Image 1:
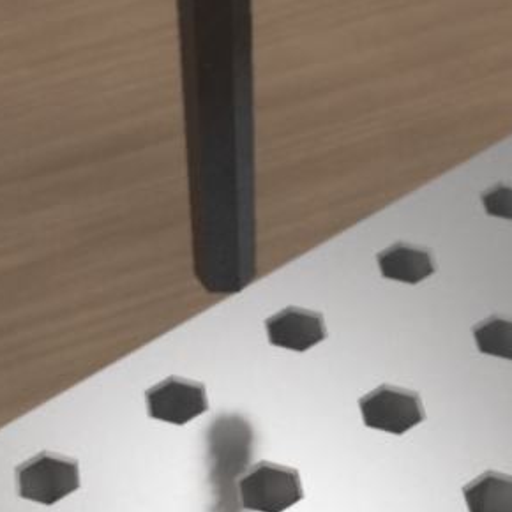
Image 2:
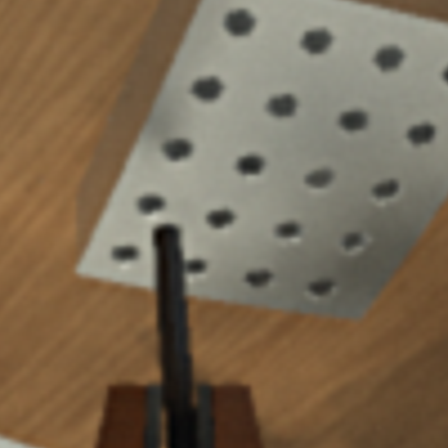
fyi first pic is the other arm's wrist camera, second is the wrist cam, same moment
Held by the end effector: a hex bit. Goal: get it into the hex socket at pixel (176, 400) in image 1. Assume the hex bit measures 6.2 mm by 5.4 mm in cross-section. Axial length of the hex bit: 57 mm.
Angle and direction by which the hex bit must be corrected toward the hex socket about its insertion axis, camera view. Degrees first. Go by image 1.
20° clockwise
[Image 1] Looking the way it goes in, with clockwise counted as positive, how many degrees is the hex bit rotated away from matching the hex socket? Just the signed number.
-20
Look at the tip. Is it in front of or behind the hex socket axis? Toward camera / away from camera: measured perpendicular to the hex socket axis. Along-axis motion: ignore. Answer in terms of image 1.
behind
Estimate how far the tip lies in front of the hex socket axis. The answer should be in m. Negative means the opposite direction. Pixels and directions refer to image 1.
-0.004
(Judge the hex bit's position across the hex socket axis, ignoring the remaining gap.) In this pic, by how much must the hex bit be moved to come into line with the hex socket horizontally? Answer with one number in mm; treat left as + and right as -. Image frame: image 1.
+6 mm
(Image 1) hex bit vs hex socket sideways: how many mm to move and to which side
6 mm, left
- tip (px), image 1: (225, 276)
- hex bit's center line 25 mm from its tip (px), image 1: (216, 59)
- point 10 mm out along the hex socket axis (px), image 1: (170, 332)
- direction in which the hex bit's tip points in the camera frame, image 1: [0.04, 0.62, 0.79]
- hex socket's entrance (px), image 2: (151, 206)
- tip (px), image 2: (166, 231)
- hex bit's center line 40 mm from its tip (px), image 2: (178, 400)
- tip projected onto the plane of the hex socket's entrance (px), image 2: (163, 184)
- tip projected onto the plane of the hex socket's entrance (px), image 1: (229, 370)
